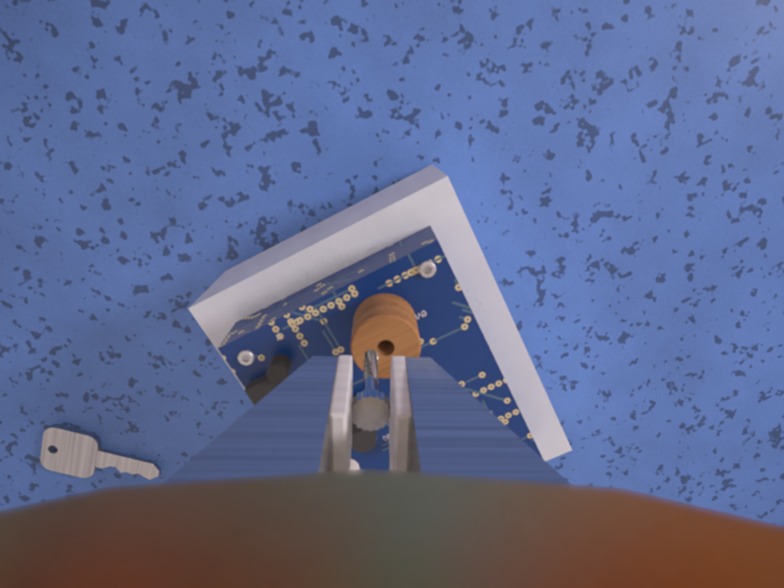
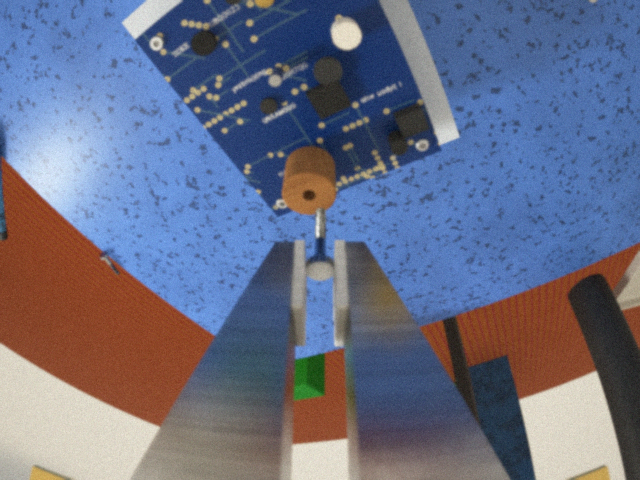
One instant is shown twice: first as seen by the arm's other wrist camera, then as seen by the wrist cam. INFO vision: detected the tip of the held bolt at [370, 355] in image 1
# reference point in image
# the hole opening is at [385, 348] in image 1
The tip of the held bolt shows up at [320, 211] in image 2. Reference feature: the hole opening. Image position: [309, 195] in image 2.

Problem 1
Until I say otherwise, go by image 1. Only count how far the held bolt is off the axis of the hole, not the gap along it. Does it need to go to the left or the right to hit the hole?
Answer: right

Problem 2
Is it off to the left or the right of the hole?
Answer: left

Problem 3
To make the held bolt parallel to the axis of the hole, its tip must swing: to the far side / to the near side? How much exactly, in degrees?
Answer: 1° to the far side

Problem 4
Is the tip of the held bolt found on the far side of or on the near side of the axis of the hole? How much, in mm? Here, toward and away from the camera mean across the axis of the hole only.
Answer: 1 mm to the near side

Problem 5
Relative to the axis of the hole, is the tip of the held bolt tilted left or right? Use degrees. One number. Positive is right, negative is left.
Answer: 0
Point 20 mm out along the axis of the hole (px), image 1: [387, 392]
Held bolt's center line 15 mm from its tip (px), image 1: [370, 391]
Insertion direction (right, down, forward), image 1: [-0.03, -0.33, 0.94]
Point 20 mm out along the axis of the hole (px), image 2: [307, 243]
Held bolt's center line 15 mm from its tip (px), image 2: [320, 249]
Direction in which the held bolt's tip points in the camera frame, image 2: [0.01, -0.70, 0.71]
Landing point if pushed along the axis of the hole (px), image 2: [320, 198]
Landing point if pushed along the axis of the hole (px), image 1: [371, 343]

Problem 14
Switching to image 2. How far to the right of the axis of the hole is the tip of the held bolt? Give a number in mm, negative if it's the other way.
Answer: 3

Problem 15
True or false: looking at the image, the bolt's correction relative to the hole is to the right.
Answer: False
